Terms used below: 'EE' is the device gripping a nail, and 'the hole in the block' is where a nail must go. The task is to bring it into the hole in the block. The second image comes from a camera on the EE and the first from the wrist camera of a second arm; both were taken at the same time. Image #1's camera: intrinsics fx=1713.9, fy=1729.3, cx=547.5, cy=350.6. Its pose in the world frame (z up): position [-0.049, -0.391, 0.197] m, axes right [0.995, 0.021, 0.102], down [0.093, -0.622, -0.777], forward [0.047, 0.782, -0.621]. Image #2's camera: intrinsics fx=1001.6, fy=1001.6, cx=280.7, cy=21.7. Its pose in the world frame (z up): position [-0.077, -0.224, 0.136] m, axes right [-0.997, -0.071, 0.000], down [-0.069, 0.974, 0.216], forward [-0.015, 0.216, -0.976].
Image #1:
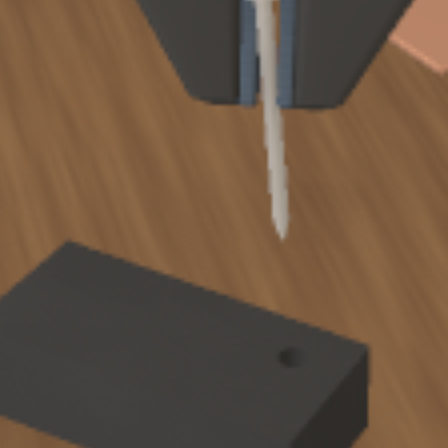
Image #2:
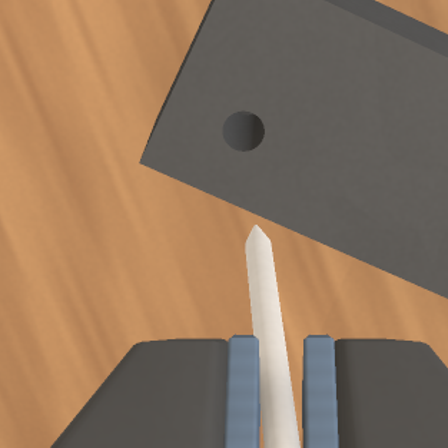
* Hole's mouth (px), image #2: (243, 131)
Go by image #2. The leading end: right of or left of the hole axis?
Right
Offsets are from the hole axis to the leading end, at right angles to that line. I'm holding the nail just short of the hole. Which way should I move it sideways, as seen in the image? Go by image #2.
Left.
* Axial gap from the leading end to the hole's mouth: 0.0198 m
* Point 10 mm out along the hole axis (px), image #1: (293, 304)
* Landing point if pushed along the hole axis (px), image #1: (282, 347)
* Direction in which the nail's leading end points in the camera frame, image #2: [-0.08, -0.30, 0.95]
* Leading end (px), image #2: (255, 226)
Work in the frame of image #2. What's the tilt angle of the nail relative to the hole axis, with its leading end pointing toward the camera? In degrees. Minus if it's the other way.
5
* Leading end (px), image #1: (282, 240)
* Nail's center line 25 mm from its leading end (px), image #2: (277, 409)
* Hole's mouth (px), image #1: (293, 357)
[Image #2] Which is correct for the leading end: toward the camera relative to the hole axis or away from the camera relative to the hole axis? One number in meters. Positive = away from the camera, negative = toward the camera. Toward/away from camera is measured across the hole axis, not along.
0.0022
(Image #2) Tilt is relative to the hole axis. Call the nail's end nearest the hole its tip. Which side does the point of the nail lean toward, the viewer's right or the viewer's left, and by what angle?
The viewer's left, 5°
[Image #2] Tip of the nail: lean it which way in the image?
Right
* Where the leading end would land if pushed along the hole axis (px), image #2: (260, 151)
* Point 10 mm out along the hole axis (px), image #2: (239, 163)
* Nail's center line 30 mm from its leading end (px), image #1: (267, 47)
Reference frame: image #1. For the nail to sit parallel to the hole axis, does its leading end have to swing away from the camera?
Yes
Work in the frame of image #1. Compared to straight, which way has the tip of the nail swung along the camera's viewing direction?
Toward the camera
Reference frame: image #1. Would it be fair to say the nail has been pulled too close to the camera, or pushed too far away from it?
pushed
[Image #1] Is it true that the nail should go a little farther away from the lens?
No
